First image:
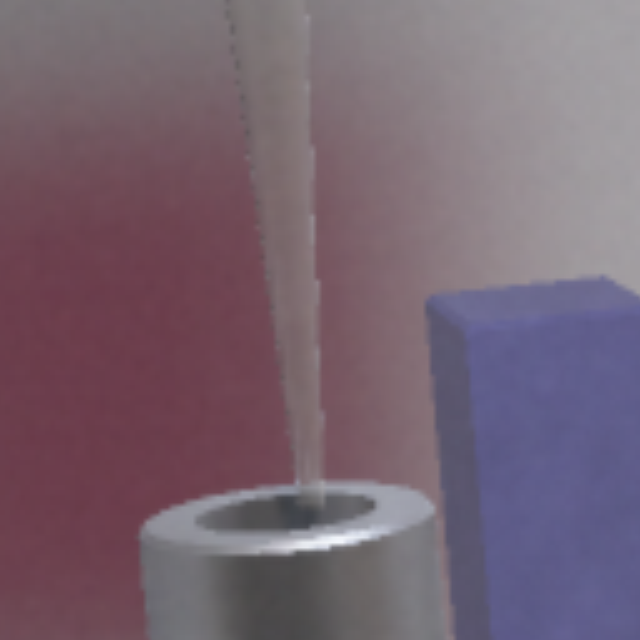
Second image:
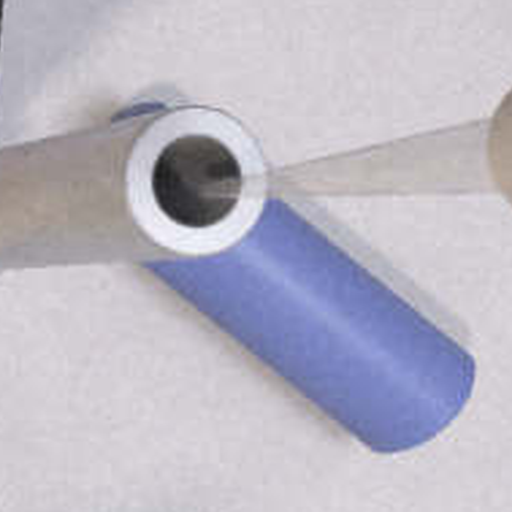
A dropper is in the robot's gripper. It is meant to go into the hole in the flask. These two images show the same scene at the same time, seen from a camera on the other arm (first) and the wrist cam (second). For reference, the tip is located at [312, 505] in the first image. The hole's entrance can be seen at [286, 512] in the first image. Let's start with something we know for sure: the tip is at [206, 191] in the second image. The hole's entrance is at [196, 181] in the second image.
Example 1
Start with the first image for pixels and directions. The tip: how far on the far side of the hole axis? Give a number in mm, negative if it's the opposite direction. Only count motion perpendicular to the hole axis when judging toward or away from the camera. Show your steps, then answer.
The first image: tip at [312, 505], hole at [286, 512]
The second image: tip at [206, 191], hole at [196, 181]
Let g be the gap along the axis, d the offset away from the first image's camera, and s the offset to the right in the first image
s ≈ 1.4 mm
In the first image it looks 0.2 mm out along the axis: 0.98 g + 0.2 d = 0.2
In the second image it looks 0.8 mm out along the axis: 0.46 g + 0.85 d + 0.26 s = 0.8
Solving: g = 0.1 mm, d = 0.5 mm
Answer: 0.5

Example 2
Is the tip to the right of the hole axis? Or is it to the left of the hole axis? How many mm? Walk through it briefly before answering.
Tip at [312, 505], hole at [286, 512]
Gap along the axis ≈ 0.2 mm
Pushed straight in, it lands at [312, 508]
Its miss has a component of 26.1 px to the right
Scale that way ≈ 19.31 px/mm
Offset = 26.1 / 19.31 = 1.4 mm
Answer: Right, 1.4 mm
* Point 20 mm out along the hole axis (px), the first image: [250, 129]
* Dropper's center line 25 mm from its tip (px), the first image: [268, 26]
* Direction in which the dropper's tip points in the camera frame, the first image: [0.07, 0.98, 0.18]
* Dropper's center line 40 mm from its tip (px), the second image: [457, 160]
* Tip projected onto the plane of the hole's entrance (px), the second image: [205, 191]

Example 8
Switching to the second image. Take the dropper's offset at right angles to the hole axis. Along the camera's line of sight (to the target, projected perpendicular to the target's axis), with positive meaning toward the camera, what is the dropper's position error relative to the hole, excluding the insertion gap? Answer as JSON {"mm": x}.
{"mm": -0.8}
